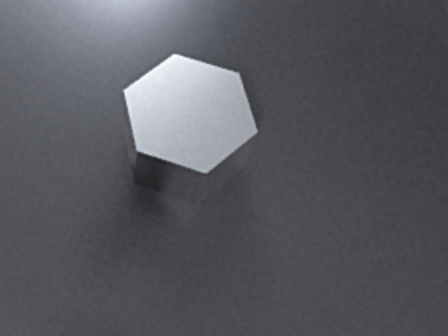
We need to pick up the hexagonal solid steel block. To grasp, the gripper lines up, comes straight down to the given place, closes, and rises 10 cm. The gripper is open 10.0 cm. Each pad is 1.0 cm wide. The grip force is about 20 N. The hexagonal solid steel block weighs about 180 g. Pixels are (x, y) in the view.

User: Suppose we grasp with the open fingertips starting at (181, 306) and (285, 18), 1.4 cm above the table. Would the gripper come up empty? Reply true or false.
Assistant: true
